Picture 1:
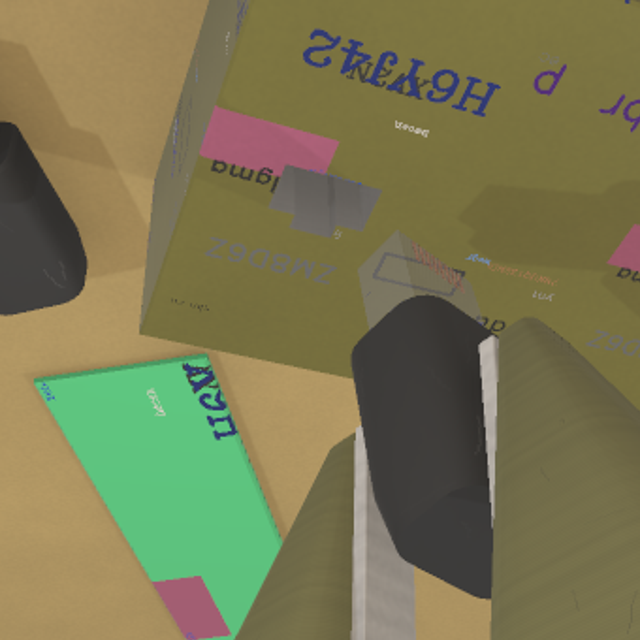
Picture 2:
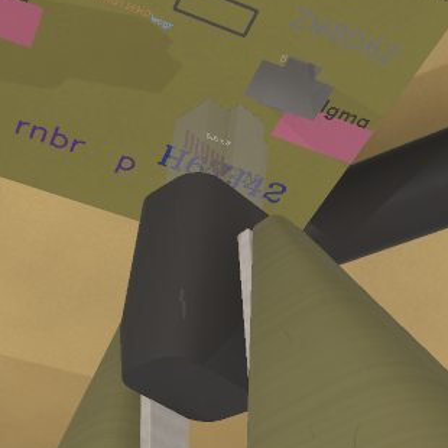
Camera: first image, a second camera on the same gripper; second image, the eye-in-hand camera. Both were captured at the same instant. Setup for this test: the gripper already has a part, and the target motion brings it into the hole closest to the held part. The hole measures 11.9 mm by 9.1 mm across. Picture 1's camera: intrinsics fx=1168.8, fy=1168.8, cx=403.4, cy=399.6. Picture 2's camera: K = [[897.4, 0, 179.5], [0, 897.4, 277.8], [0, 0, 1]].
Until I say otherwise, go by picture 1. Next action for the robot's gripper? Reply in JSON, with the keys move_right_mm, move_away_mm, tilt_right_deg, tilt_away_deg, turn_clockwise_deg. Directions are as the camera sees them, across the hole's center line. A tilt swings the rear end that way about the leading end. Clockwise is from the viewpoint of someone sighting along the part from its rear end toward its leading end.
{"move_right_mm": -9.6, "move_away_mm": -1.9, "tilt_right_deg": -4, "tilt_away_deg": 8, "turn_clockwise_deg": -22}

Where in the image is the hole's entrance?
[325, 199]

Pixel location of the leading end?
[414, 274]

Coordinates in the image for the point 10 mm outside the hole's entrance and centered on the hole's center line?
[327, 257]

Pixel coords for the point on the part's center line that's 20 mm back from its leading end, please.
[444, 390]

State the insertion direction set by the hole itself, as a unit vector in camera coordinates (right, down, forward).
[-0.07, -0.77, 0.64]

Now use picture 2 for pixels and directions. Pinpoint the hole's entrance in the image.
[288, 91]

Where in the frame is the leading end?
[222, 130]

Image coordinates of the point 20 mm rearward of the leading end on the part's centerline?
[208, 246]

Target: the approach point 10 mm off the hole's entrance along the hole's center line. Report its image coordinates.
[291, 133]

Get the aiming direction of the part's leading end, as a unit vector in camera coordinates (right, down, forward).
[0.12, -0.82, 0.56]

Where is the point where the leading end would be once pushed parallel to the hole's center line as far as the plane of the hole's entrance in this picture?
[224, 80]

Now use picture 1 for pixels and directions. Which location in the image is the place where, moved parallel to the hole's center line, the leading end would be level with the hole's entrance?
[406, 205]

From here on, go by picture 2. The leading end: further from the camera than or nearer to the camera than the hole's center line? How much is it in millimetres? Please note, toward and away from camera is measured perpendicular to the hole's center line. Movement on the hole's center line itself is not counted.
2 mm nearer

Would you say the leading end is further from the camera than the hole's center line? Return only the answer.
no

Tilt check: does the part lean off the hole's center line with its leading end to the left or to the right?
right

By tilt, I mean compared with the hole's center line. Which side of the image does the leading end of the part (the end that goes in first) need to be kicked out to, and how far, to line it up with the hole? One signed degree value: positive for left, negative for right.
4.8°
